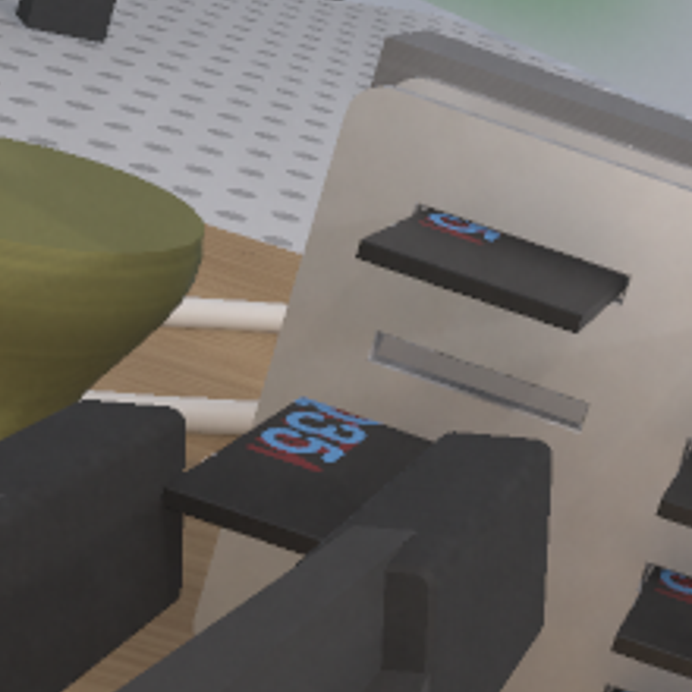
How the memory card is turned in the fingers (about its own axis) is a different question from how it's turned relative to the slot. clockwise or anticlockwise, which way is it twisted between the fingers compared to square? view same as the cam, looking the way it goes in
clockwise
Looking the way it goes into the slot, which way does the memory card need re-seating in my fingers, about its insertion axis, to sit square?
Counterclockwise
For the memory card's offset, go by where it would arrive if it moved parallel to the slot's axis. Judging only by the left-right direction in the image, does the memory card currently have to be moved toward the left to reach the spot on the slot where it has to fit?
No
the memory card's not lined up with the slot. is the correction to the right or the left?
to the right
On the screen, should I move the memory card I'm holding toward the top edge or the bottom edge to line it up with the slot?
top
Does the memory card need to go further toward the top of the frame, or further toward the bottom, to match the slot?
Further toward the top
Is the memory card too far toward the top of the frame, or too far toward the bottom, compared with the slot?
Too far toward the bottom
